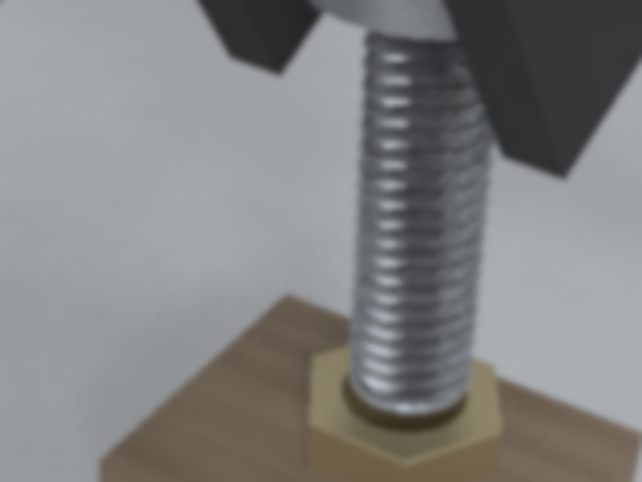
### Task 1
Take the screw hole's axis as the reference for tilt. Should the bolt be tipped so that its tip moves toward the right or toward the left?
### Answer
Its tip should move toward the left.

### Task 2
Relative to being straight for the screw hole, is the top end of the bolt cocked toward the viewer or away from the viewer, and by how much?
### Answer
Away from the viewer, 2°
